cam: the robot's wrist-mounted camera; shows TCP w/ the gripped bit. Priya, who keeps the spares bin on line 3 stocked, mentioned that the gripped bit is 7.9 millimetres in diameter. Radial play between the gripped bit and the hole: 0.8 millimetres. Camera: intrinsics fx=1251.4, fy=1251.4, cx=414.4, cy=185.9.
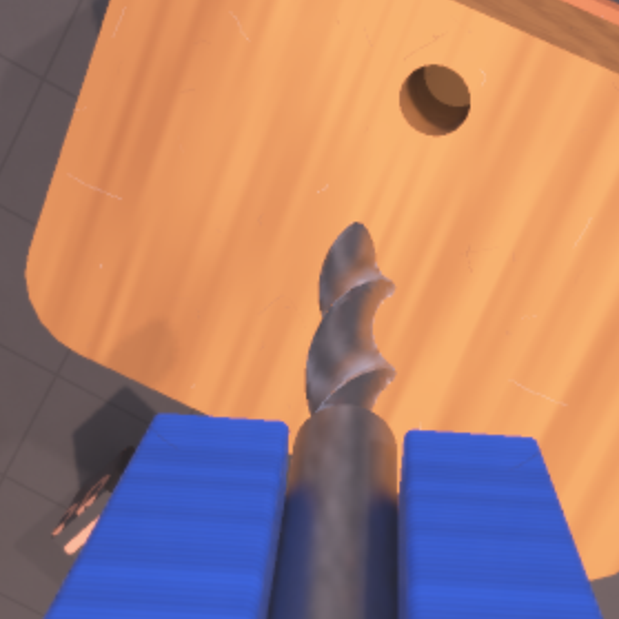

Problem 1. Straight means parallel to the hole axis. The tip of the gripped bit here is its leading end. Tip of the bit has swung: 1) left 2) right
1
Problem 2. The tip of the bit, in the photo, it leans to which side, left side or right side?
left
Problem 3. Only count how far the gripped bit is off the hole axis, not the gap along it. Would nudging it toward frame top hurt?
No
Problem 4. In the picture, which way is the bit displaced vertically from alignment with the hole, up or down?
Down
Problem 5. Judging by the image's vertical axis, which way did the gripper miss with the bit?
Down
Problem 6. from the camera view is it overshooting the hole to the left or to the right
to the left
